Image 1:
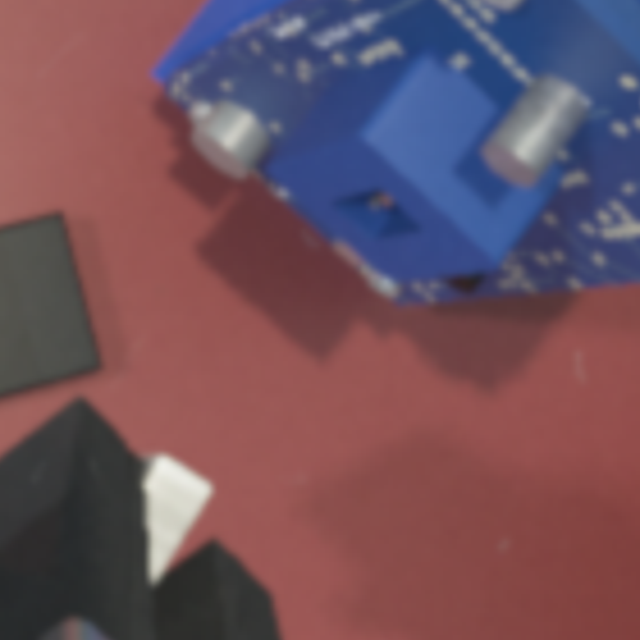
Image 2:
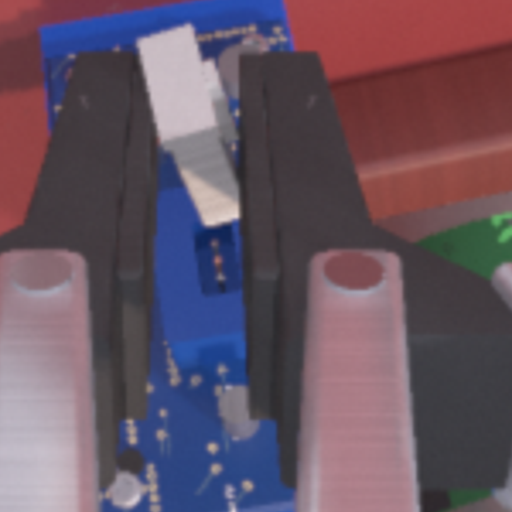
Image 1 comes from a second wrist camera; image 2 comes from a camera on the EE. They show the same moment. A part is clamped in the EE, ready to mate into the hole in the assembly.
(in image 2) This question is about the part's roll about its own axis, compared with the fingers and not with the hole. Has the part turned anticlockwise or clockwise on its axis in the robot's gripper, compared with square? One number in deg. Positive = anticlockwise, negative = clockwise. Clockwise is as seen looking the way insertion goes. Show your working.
Across its tip, its midline runs from [195, 186] to [238, 174]
Square in the fingers, that would run from [194, 182] to [239, 178]
So it's rolled about 12° anticlockwise
Answer: +12
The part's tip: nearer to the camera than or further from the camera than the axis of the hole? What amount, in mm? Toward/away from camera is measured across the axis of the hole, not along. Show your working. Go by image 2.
Image 2: tip at [217, 180], hole at [216, 255]
Image 1: tip at [173, 469], hole at [375, 215]
Let g be the gap along the axis, d the offset away from image 2's camera, and s the offset to the right in image 2
s ≈ 1.7 mm
In image 2 it looks 8.1 mm out along the axis: 0.42 g + 0.91 d - 0.01 s = 8.1
In image 1 it looks 25.6 mm out along the axis: 0.94 g + 0.32 d - 0.09 s = 25.6
Solving: g = 28.9 mm, d = -4.4 mm
Answer: Nearer, 4.4 mm
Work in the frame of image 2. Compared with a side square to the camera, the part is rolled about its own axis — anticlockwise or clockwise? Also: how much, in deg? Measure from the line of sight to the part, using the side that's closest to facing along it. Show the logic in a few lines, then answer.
Across its tip, its midline runs from [195, 186] to [238, 174]
Square to the camera, that would run from [196, 189] to [238, 171]
So it's rolled about 7° clockwise
Answer: Clockwise, 7°
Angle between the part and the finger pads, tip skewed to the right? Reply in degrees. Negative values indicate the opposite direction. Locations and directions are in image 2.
+12
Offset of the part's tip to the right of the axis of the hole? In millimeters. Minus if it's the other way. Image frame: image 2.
+1.7
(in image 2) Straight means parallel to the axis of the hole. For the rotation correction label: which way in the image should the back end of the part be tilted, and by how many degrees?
Right, 6°
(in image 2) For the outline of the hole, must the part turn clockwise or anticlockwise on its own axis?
Clockwise
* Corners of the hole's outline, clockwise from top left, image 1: [328, 201], [379, 188], [425, 230], [371, 240]
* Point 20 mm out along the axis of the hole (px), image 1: [235, 398]
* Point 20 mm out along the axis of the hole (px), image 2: [202, 185]
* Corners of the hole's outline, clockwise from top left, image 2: [190, 222], [230, 216], [242, 290], [202, 297]
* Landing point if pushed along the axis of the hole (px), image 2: [235, 284]
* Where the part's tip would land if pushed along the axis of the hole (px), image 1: [381, 196]
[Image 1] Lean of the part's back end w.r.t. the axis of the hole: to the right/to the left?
Right
